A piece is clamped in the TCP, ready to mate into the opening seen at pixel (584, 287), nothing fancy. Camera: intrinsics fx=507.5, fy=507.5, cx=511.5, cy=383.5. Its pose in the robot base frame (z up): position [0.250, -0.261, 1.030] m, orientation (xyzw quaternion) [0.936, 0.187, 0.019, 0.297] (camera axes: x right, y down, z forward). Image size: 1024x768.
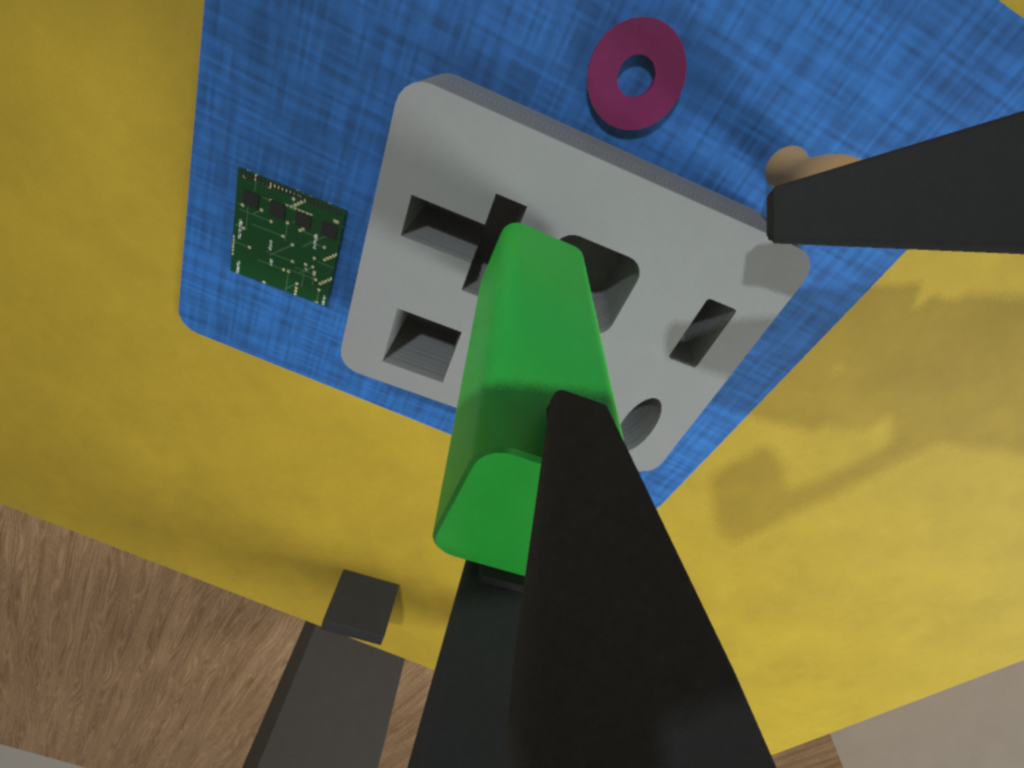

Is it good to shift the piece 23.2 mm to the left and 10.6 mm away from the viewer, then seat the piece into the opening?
No. That move goes the wrong way. Swing the piece's back end 2.6° to the left, pivoting on its tip. Move the piece 23.2 mm to the right and 10.6 mm away from the viewer. Then guide it straight in.
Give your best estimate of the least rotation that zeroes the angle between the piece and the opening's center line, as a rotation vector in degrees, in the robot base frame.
[0, -3, 0]
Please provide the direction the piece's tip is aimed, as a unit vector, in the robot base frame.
[-0.05, 0.00, -1.00]
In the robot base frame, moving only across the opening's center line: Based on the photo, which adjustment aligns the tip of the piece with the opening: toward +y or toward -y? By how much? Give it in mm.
-y, 0.2 mm
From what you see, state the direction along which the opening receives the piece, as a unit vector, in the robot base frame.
[0.00, 0.00, -1.00]
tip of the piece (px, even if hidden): (530, 273)
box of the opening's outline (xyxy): [525, 228, 647, 339]
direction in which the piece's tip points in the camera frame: [0.03, -0.58, 0.81]
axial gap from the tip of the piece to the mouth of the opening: 8.5 mm
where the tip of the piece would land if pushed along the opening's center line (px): (531, 265)
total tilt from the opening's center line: 2.9°
